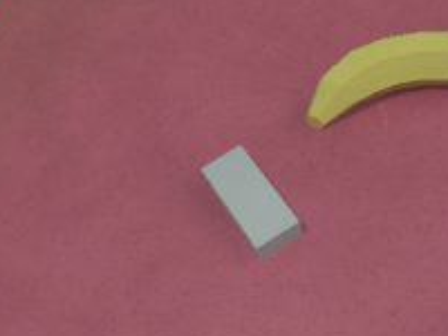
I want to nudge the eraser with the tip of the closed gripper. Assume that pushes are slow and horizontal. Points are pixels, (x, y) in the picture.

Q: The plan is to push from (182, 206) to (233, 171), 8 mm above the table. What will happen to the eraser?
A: It slides, and turns clockwise by about 30° (seen from above).
